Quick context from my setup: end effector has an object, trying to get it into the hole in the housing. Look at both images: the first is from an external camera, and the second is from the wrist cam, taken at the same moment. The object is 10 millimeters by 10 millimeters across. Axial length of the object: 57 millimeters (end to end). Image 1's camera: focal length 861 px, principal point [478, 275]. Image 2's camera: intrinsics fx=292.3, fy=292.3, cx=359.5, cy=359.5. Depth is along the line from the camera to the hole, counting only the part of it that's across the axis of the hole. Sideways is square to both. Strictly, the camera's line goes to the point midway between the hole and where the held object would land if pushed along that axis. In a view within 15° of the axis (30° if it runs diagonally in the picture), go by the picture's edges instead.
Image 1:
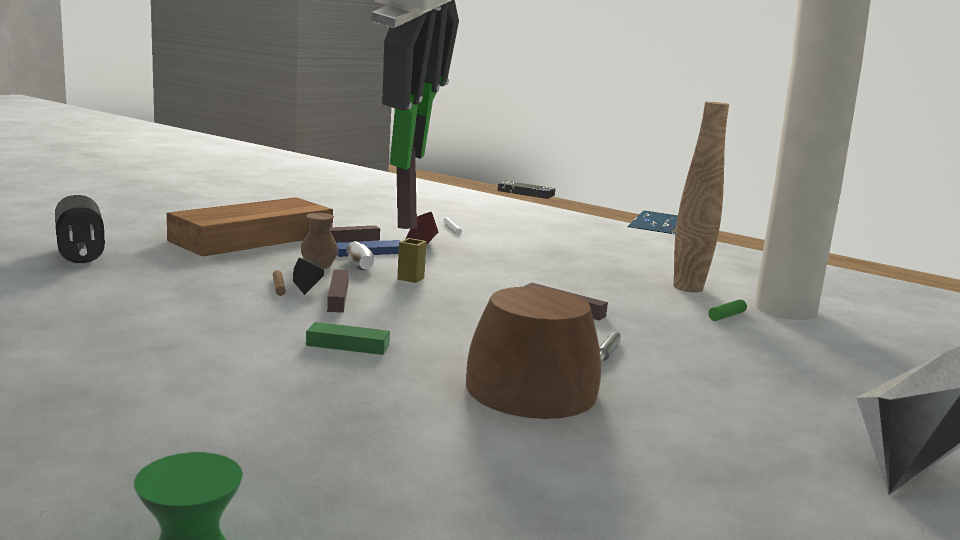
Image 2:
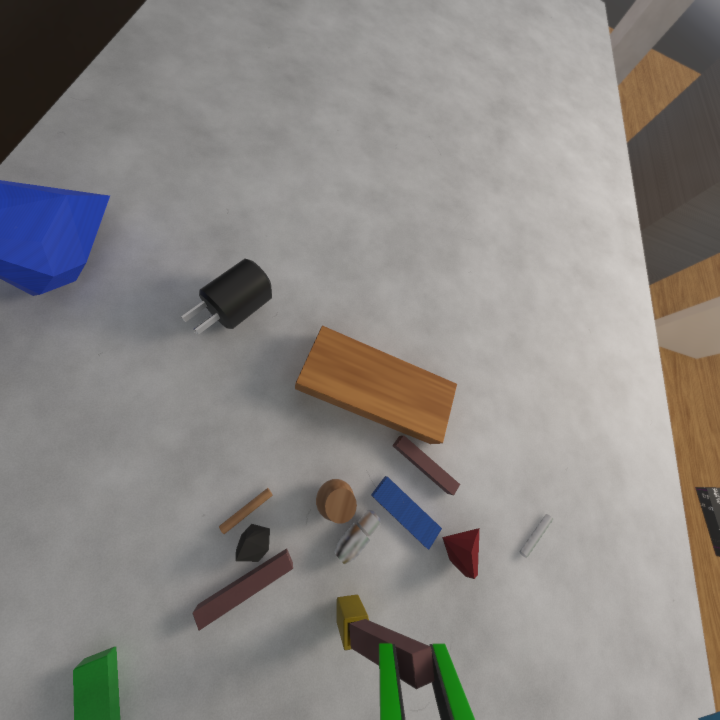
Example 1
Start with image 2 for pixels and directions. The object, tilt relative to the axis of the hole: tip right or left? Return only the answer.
Left

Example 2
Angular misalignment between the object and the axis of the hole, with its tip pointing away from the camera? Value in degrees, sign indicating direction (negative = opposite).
5

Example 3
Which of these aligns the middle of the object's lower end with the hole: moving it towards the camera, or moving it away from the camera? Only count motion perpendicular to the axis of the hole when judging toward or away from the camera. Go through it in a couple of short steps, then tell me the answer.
Image 2: tip at [358, 633], hole at [356, 632]
Image 1: tip at [407, 228], hole at [413, 241]
Let g be the gap along the axis, d the offset away from image 2's camera, and s the offset to the right in image 2
s ≈ 0.7 mm
In image 2 it looks 0.5 mm out along the axis: 0.47 g + 0.88 d = 0.5
In image 1 it looks 9.1 mm out along the axis: 0.97 g - 0.01 d + 0.26 s = 9.1
Solving: g = 9.1 mm, d = -4.3 mm
Answer: Away

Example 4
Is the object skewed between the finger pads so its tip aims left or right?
Left
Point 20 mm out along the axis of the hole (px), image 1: [414, 213]
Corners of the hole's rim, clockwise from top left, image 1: [402, 242], [409, 238], [423, 241], [416, 244]
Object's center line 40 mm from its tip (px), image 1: [406, 170]
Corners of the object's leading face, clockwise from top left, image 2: [349, 623], [365, 618], [367, 642], [350, 648]
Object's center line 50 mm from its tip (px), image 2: [413, 661]
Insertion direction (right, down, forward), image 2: [-0.22, 0.29, 0.93]
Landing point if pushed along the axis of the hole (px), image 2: [354, 623]
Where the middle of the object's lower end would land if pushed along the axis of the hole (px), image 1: [406, 240]

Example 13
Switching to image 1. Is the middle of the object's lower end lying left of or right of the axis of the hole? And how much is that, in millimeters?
Left, 4.3 mm

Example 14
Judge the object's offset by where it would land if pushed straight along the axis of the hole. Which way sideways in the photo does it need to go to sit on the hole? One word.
right
